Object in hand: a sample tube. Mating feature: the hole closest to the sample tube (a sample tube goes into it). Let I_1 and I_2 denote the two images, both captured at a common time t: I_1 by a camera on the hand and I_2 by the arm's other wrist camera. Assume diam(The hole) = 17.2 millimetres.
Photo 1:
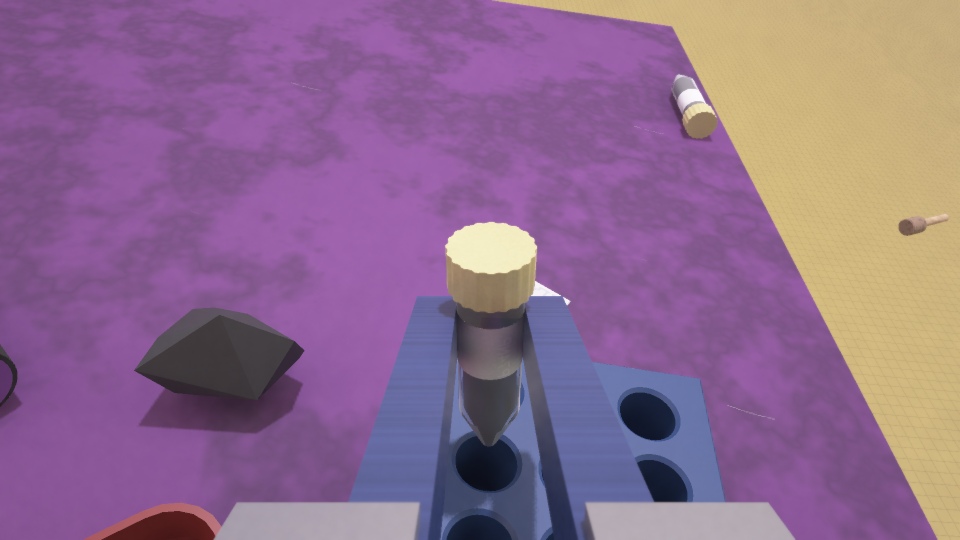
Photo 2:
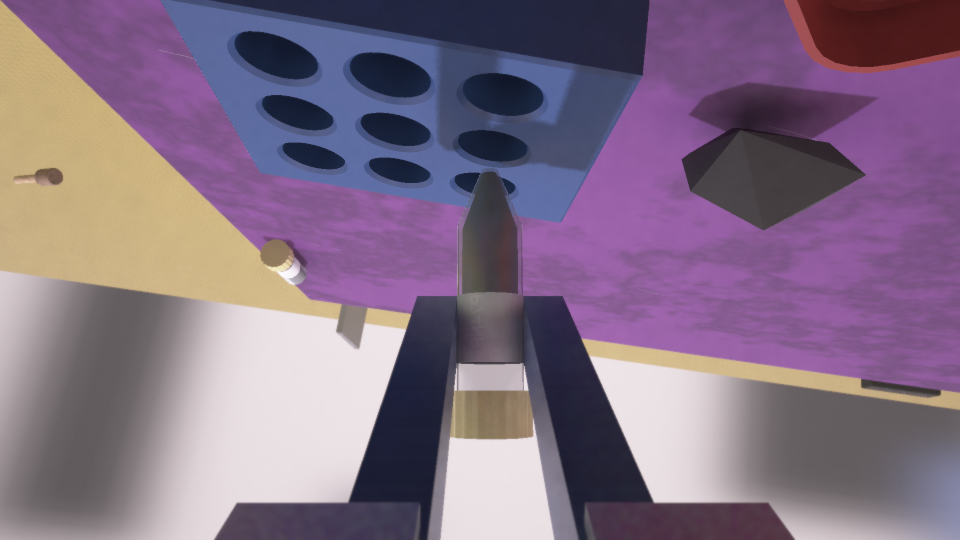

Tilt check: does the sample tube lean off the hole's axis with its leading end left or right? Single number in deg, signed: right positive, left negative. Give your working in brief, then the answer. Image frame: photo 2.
Leading end at [489, 170]
50 mm back along its center line: [490, 375]
If it were straight, that would be at [458, 370]
The difference has a component of 33.0 px right
At about 4.33 px/mm, that's 33.0 / 4.33 = 7.6 mm
Its rear end leans asin(7.6 / 50) = 9° that way, so its leading end points left
Answer: -9

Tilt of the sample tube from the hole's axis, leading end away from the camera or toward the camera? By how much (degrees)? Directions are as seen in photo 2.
toward, 6 degrees

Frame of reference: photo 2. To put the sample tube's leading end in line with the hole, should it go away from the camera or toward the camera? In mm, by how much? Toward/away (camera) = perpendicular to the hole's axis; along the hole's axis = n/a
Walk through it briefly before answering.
Photo 2: leading end at [489, 170], hole at [491, 150]
Photo 1: leading end at [488, 440], hole at [487, 460]
Let g be the gap along the axis, d the offset away from photo 2's camera, and s the offset to the right in photo 2
s ≈ 0.3 mm
In photo 2 it looks 5.0 mm out along the axis: 0.9 g + 0.44 d = 5.0
In photo 1 it looks 5.0 mm out along the axis: 0.54 g + 0.83 d - 0.17 s = 5.0
Solving: g = 3.8 mm, d = 3.6 mm
Answer: toward, 3.6 mm
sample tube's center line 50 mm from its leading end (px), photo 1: [490, 297]
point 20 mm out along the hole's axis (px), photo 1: [499, 417]
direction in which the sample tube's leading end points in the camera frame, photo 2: [0.00, -0.99, 0.17]
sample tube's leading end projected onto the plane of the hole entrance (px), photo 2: [491, 156]
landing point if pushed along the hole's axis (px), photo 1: [486, 448]

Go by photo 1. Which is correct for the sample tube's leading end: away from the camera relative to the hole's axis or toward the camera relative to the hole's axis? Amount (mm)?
away, 3.5 mm

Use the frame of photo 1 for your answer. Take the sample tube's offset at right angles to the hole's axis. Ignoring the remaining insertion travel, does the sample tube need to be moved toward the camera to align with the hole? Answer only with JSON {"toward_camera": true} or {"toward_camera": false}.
{"toward_camera": true}
